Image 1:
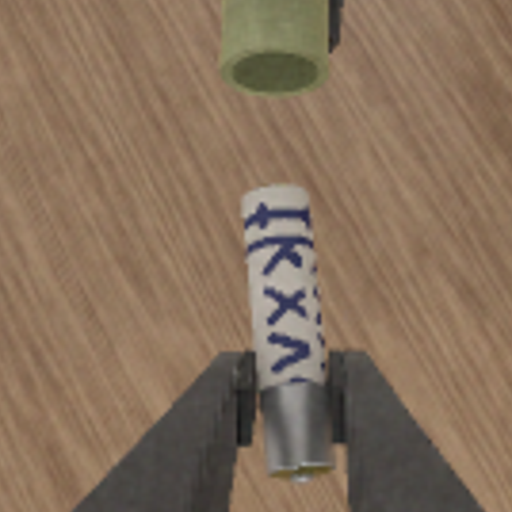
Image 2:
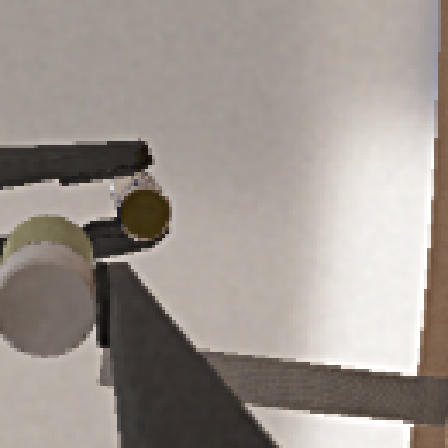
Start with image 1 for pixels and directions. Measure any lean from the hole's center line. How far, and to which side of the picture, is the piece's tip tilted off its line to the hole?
5° to the left
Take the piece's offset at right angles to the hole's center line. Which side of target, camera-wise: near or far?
Far.
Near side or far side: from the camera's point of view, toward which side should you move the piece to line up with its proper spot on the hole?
Near side
